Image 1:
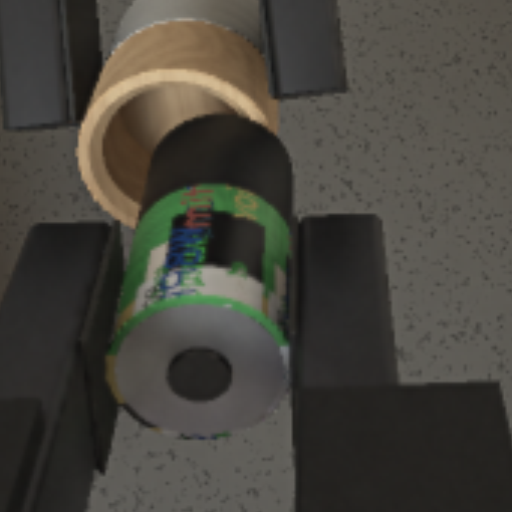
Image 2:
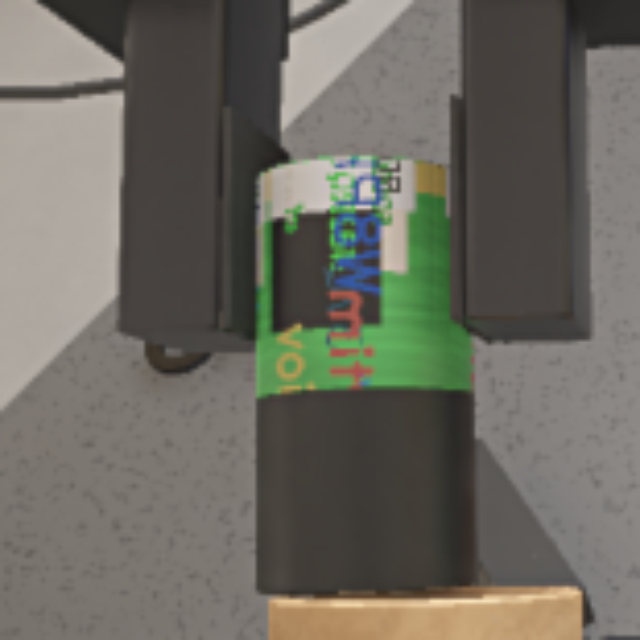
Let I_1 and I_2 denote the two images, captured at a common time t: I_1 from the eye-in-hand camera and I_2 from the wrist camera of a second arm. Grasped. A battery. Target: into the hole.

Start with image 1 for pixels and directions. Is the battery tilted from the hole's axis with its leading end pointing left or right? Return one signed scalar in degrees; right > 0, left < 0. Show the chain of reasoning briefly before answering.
Leading end at x=221, y=174
50 mm back along its center line: x=200, y=371
If it were straight, that would be at x=194, y=371
The difference has a component of 5.1 px right
At about 7.22 px/mm, that's 5.1 / 7.22 = 0.7 mm
Its rear end leans asin(0.7 / 50) = 1° that way, so its leading end points left
Answer: -1
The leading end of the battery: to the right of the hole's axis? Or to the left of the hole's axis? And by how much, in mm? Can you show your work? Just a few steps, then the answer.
Leading end at x=221, y=174, hole at x=177, y=158
Gap along the axis ≈ 0.3 mm
Pushed straight in, it lands at x=221, y=173
Its miss has a component of 46.5 px right
Scale that way ≈ 5.56 px/mm
Offset = 46.5 / 5.56 = 8.4 mm
Answer: 8.4 mm right
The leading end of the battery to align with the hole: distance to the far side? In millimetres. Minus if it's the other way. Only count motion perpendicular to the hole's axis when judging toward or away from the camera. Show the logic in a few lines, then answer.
Image 1: leading end at x=221, y=174, hole at x=177, y=158
Image 2: leading end at x=369, y=590, hole at x=427, y=593
Let g be the gap along the axis, d the offset away from image 1's camera, and s the offset to the right in image 1
s ≈ 8.4 mm
In image 1 it looks 1.5 mm out along the axis: 0.54 g + 0.84 d - 0.03 s = 1.5
In image 2 it looks 0.6 mm out along the axis: 1.0 g + 0.04 d + 0.02 s = 0.6
Solving: g = 0.4 mm, d = 1.9 mm
Answer: -1.9
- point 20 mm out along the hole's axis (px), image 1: x=163, y=223
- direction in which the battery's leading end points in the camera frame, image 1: [-0.06, -0.39, 0.92]
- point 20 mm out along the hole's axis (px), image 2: x=427, y=421
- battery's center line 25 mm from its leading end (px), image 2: x=366, y=381
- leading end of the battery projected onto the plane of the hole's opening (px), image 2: x=369, y=592
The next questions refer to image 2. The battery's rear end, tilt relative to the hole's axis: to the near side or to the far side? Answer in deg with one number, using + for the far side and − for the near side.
0
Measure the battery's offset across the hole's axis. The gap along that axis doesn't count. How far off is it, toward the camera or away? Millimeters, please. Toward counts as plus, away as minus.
-5.3 mm
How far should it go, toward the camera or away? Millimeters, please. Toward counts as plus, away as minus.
+5.3 mm
